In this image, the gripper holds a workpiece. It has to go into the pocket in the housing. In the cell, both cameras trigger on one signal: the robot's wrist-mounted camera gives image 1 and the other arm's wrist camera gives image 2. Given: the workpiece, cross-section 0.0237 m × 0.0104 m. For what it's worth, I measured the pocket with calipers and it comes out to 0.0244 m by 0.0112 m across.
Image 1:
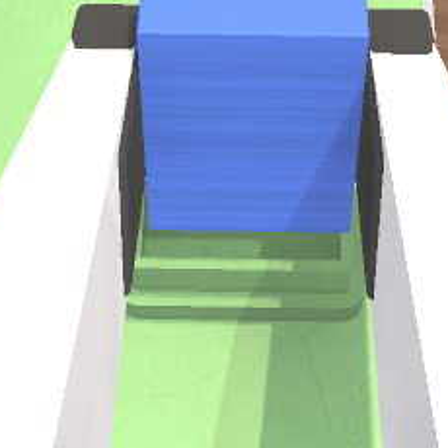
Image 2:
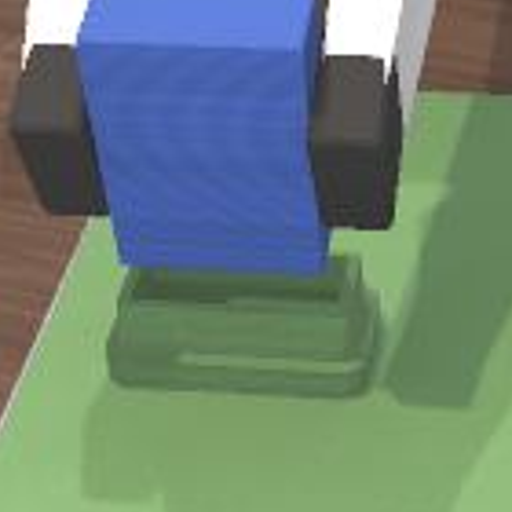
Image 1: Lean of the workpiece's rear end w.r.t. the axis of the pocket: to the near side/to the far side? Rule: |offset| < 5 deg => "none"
far side

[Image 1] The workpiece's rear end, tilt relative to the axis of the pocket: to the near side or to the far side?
far side

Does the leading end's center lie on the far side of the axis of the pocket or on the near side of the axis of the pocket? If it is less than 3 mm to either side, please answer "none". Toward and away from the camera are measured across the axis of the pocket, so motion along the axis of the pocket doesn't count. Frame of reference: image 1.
none

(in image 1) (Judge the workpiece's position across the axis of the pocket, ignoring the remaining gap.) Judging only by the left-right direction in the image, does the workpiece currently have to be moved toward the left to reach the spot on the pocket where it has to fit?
Yes

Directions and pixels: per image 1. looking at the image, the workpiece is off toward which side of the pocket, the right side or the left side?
the right side

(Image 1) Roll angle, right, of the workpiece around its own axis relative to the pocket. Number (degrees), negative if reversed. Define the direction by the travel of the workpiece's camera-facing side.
0
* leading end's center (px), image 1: (250, 198)
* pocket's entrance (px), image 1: (241, 218)
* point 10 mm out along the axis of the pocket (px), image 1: (241, 177)
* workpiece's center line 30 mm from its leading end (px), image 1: (253, 16)
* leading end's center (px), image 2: (229, 240)
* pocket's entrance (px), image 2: (240, 277)
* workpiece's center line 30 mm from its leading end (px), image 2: (199, 32)
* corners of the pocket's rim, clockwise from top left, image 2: (150, 245), (349, 255), (336, 310), (129, 299)
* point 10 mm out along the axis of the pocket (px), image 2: (234, 205)
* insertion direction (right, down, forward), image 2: [0.03, 0.78, 0.63]
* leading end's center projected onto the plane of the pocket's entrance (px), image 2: (232, 276)
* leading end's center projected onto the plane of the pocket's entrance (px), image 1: (250, 218)
